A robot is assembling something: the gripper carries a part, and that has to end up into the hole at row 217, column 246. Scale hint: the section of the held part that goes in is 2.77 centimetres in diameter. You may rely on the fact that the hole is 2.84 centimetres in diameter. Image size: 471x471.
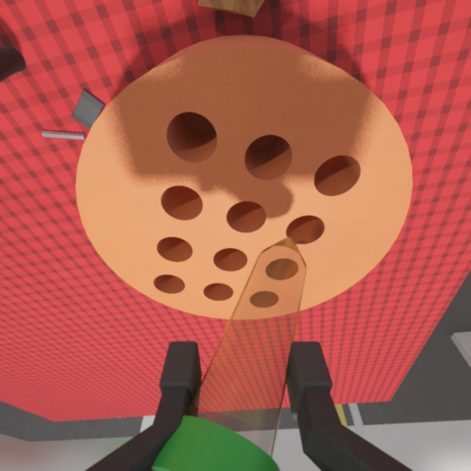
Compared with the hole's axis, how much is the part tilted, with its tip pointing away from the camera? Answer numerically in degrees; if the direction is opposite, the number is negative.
+11
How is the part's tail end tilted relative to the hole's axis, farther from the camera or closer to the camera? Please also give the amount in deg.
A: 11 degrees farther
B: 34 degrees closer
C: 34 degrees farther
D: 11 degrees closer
D
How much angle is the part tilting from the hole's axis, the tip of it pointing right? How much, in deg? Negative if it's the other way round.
+18
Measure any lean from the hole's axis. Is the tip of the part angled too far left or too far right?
Too far right
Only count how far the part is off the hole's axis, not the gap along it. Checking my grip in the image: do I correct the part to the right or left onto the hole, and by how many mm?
Left, 25.7 mm
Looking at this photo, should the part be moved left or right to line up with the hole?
It should be moved left.
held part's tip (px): (289, 241)
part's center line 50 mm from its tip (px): (270, 299)
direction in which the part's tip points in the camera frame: [0.34, -0.53, 0.78]
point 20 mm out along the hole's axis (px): (247, 236)
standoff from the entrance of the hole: 26.5 mm
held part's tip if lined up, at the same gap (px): (247, 243)
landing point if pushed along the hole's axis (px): (283, 216)
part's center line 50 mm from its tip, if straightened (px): (305, 312)
